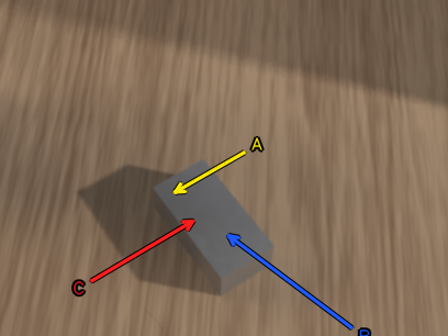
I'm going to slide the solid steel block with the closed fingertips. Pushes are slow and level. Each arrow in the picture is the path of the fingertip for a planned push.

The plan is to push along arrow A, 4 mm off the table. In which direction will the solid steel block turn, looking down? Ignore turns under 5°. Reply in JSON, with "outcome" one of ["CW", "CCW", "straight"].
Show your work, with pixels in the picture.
The push goes from (244, 152) to (175, 191).
In the picture, it goes mostly left.
The center of mass is at (211, 226). Projected to the push's height, it's at (211, 231).
The push's line passes above the center of mass.
Pushing left, above the center of mass, turns it counterclockwise.
Answer: {"outcome": "CCW"}
